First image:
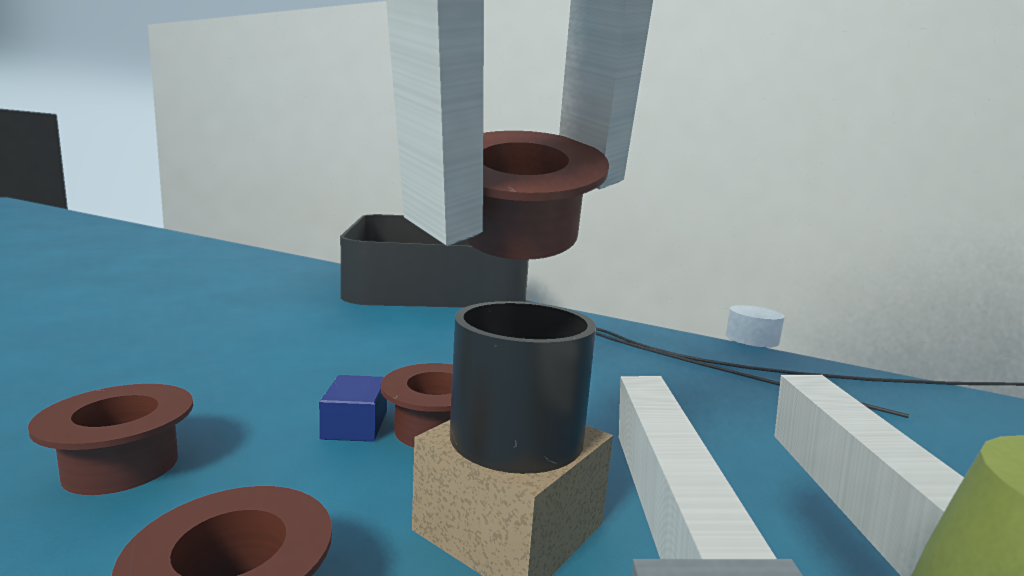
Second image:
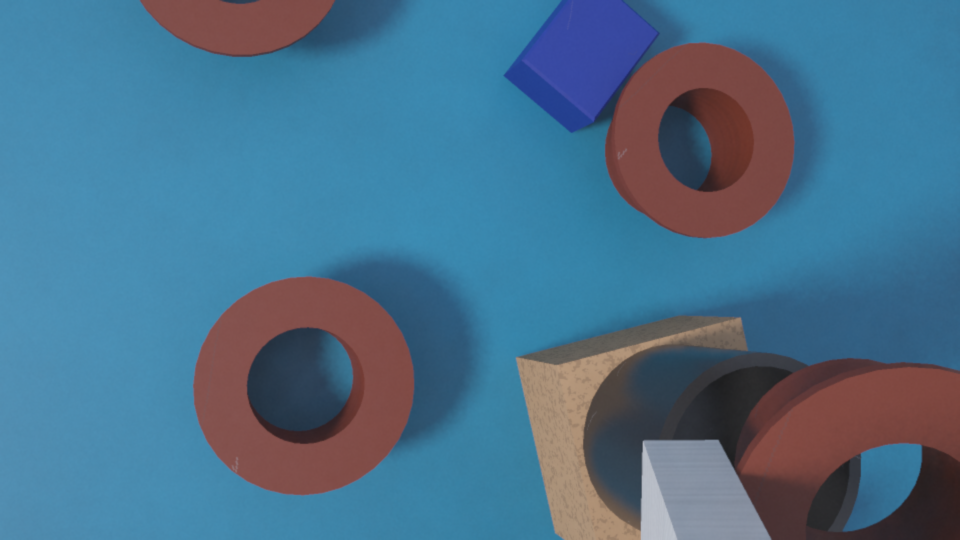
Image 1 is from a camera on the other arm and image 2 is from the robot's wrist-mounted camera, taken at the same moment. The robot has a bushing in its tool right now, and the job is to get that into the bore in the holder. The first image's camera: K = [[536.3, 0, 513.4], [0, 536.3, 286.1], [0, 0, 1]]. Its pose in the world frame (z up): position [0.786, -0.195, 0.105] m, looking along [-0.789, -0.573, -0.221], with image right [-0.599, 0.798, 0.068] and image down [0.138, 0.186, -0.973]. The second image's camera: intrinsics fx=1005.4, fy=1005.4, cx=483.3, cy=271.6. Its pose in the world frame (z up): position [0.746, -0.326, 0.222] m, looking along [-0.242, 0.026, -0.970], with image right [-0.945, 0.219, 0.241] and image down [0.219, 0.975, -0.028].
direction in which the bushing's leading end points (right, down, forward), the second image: [0.02, -0.23, 0.97]
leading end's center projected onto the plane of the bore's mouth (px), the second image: [759, 439]
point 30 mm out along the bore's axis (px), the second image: [866, 500]

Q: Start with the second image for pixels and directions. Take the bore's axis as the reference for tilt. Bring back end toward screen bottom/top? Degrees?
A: Toward screen top, 19°

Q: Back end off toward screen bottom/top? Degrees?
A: Toward screen bottom, 19°
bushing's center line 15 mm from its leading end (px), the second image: [879, 506]

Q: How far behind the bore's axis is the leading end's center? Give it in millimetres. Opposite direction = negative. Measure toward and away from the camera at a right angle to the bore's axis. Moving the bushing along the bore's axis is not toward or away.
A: -1.6
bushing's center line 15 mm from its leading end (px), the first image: [522, 179]

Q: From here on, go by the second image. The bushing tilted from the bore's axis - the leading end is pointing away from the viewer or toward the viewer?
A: away
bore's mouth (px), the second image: [761, 467]
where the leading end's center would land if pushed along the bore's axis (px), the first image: [513, 315]
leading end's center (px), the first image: [519, 229]
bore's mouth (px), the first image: [525, 319]
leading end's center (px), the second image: [843, 460]
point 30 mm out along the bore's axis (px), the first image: [533, 212]
